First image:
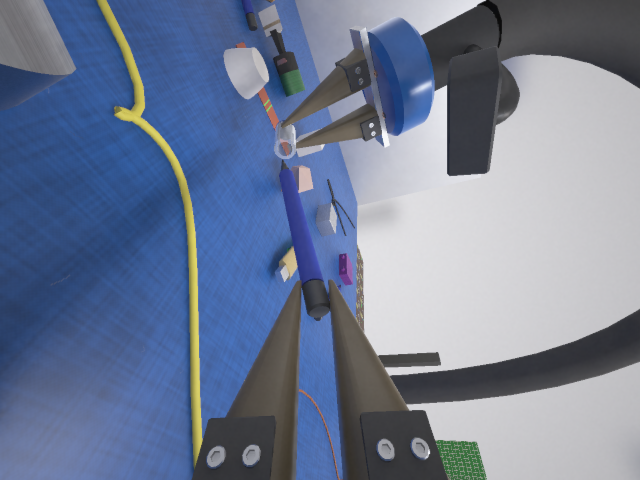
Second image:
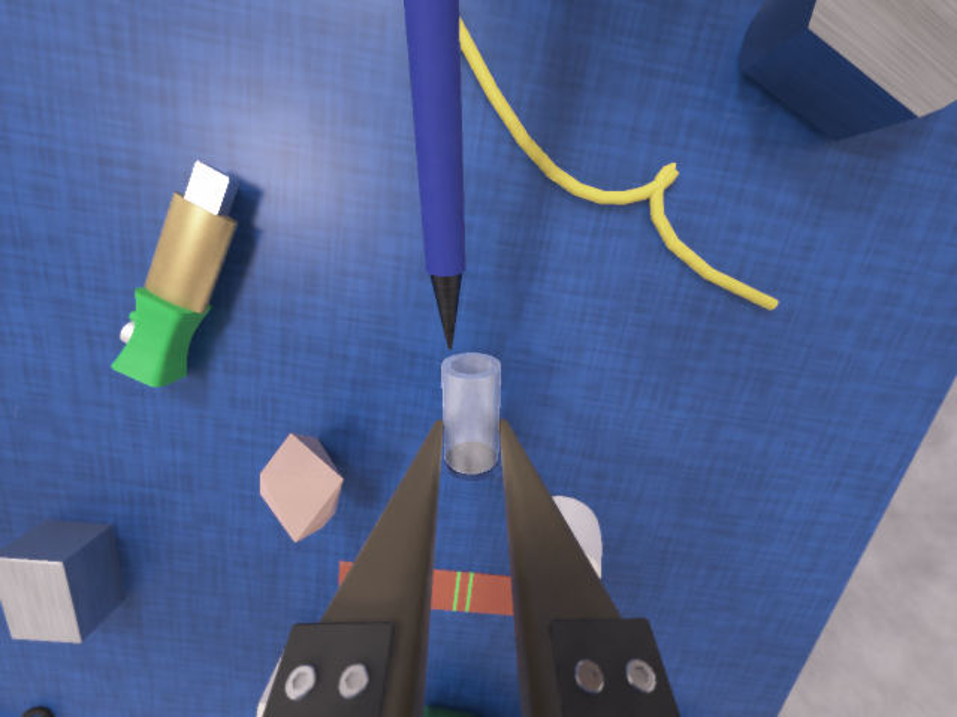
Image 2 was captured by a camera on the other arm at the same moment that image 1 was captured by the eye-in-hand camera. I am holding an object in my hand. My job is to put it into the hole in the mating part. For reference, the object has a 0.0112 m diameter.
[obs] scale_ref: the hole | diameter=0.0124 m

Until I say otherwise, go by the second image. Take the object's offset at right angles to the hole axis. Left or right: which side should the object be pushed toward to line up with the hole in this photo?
right
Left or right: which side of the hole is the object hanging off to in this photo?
left
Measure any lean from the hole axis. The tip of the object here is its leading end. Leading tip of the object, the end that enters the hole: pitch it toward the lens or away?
Toward the lens
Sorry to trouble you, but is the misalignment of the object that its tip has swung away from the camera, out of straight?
Yes
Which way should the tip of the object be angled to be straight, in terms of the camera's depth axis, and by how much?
Toward the camera, 8°
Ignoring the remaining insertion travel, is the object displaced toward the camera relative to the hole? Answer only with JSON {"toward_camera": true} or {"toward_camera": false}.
{"toward_camera": false}
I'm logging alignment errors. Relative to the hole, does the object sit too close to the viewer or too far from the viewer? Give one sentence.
It sits too far from the viewer.
